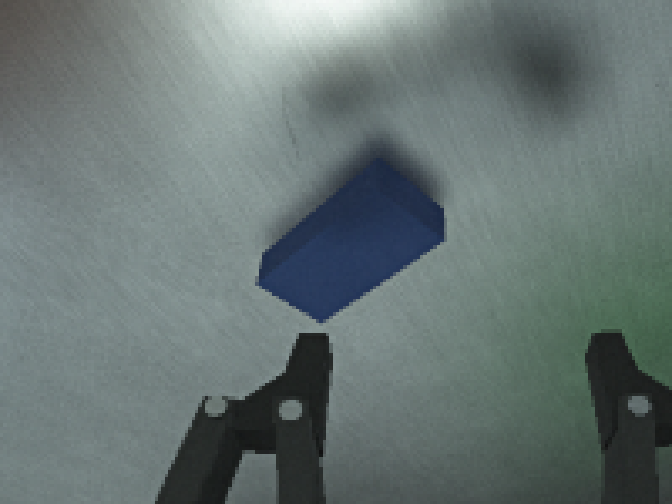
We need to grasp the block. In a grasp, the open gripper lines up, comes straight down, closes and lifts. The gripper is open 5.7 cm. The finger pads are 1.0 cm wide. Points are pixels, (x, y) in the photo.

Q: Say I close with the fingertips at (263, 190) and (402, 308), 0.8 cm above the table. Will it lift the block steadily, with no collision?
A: Yes
